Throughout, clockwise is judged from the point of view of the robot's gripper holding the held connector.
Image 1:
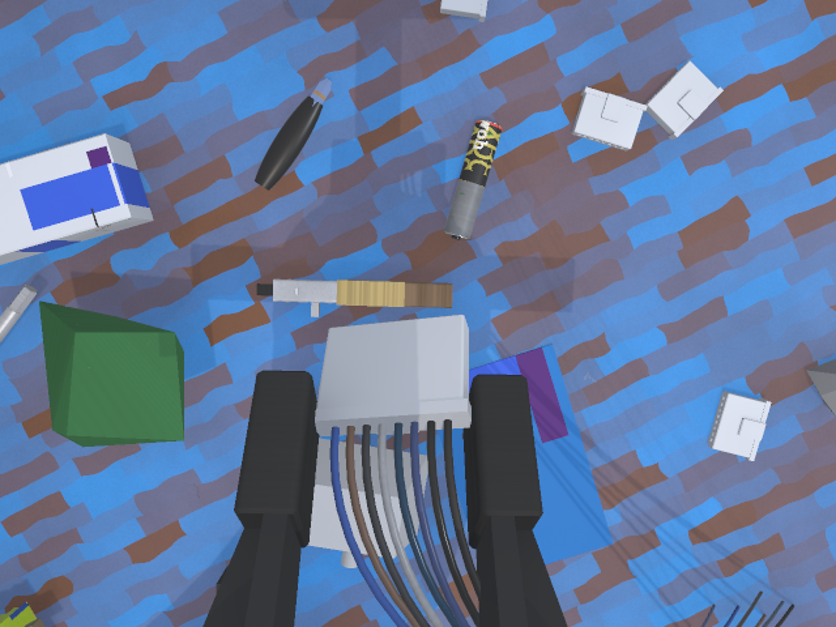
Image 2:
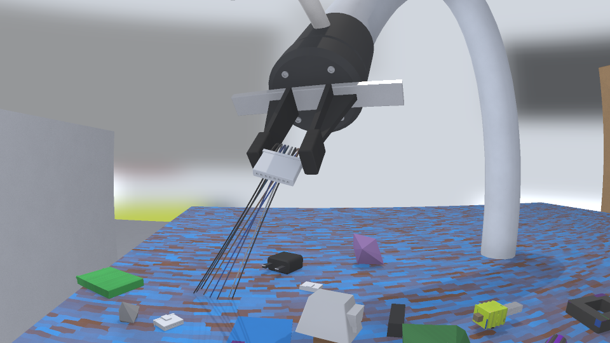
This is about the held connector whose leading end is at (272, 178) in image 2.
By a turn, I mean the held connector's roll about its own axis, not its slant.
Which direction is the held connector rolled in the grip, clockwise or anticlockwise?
anticlockwise
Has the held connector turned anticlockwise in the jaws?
yes
